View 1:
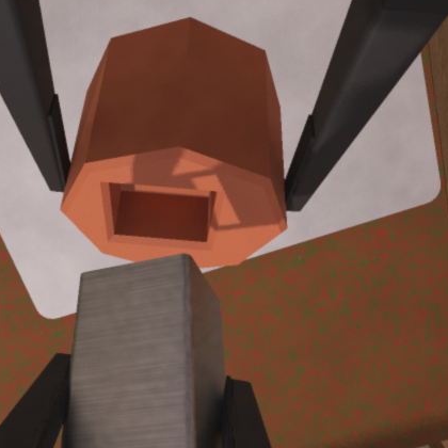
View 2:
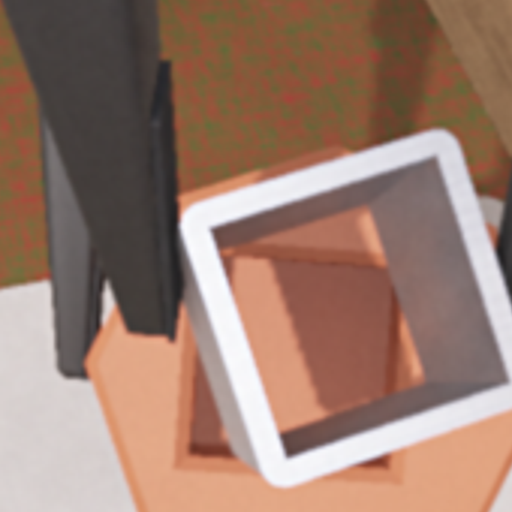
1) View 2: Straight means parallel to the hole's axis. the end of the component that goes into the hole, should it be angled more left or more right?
right
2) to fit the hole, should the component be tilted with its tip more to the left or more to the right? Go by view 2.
right
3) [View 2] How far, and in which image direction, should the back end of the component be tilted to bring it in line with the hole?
5° to the left
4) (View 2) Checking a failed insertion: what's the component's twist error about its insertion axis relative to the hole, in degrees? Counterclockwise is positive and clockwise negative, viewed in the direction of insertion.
22°
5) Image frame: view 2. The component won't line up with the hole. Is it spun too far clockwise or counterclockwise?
It's spun 22° too far counterclockwise.
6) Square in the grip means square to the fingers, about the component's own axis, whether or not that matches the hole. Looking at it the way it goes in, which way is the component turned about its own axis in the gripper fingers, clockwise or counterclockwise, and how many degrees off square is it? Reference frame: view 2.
23° counterclockwise
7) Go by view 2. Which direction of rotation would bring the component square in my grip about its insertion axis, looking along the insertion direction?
Clockwise
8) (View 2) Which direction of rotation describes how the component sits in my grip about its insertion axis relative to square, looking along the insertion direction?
Counterclockwise
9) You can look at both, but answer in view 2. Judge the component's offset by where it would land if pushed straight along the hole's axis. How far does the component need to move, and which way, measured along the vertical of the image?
7 mm toward the bottom
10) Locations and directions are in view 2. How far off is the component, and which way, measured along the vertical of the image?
7 mm toward the top
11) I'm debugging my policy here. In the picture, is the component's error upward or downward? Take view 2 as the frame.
Upward
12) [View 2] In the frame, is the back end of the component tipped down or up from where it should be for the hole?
up
